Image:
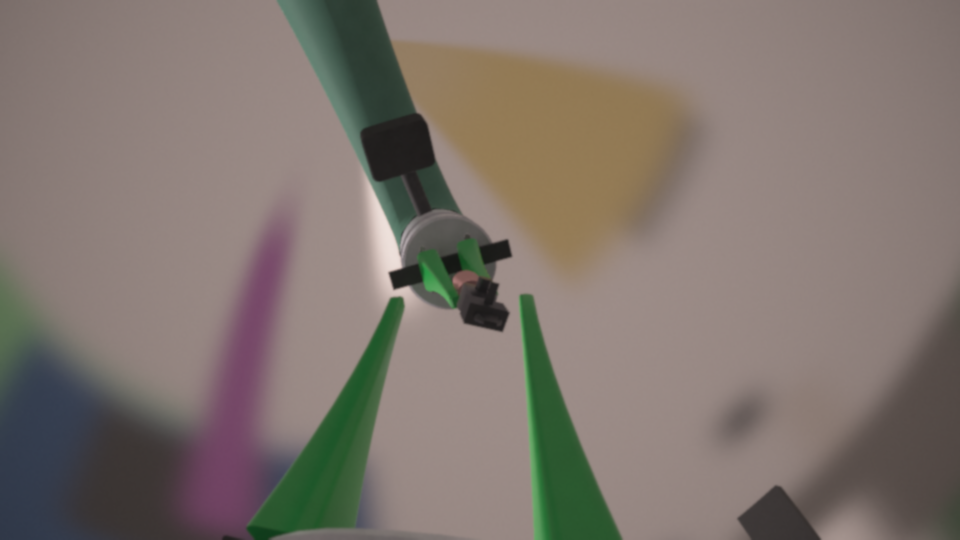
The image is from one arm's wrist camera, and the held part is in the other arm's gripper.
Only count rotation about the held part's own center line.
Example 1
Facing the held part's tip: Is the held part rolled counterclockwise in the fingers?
no

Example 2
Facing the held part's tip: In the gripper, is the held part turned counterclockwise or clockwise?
clockwise
